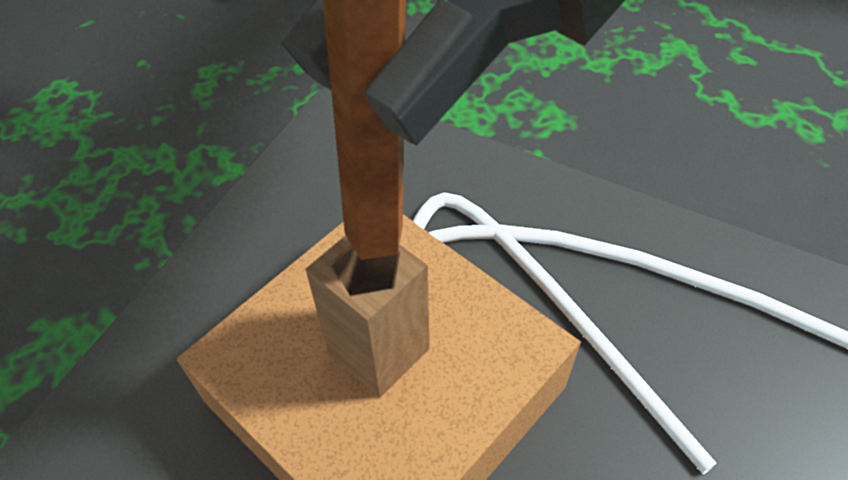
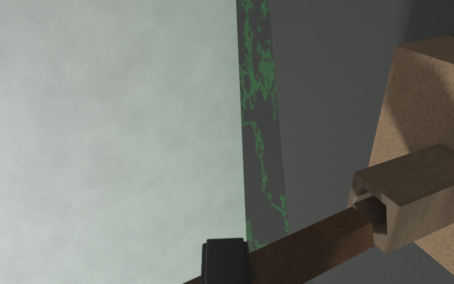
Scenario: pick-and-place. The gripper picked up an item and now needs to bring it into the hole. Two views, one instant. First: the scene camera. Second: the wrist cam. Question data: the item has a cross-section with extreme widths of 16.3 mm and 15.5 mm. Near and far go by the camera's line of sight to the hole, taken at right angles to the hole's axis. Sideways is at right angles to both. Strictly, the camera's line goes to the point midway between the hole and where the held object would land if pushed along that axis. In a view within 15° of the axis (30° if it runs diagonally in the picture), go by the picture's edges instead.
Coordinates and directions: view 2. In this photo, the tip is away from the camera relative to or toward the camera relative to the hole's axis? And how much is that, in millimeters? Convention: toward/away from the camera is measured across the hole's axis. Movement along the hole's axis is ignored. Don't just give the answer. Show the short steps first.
View 2: tip at [359, 227], hole at [369, 212]
View 1: tip at [375, 236], hole at [366, 267]
Let g be the gap along the axis, d the offset away from view 2's camera, and s the offset downward in view 2
s ≈ 3.7 mm
In view 2 it looks 6.1 mm out along the axis: 0.8 g + 0.6 d - 0.01 s = 6.1
In view 1 it looks 7.8 mm out along the axis: 0.57 g - 0.82 d + 0.04 s = 7.8
Solving: g = 9.6 mm, d = -2.6 mm
Answer: Toward, 2.6 mm
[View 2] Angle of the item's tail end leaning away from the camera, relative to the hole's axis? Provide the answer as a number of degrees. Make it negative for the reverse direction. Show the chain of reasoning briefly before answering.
If it were straight, the item would be seen about 55° from end-on
It's seen about 54° from end-on
Its tail end leans 55 - 54 = 1° toward the camera, so its tip points away from the camera
Answer: -1
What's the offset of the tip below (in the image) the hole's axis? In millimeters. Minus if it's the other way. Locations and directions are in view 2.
3.7
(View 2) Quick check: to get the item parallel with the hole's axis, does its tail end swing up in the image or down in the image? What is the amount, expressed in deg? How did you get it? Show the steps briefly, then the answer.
Tip at [359, 227]
30 mm back along its center line: [296, 257]
If it were straight, that would be at [293, 253]
The difference has a component of 4.7 px down in the image
At about 2.97 px/mm, that's 4.7 / 2.97 = 1.6 mm
Its tail end leans asin(1.6 / 30) = 3° that way, so its tip points up in the image
Answer: Up, 3°
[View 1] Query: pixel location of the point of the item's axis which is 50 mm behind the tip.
[370, 94]
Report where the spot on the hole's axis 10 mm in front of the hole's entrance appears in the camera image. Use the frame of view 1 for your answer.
[363, 246]
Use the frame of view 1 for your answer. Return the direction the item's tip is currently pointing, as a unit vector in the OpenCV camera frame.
[-0.02, 0.61, 0.79]
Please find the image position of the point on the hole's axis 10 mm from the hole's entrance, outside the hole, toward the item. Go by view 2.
[350, 219]
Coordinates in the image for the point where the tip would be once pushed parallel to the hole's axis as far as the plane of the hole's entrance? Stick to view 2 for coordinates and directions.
[378, 219]
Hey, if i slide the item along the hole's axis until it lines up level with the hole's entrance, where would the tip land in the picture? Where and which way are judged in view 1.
[377, 257]
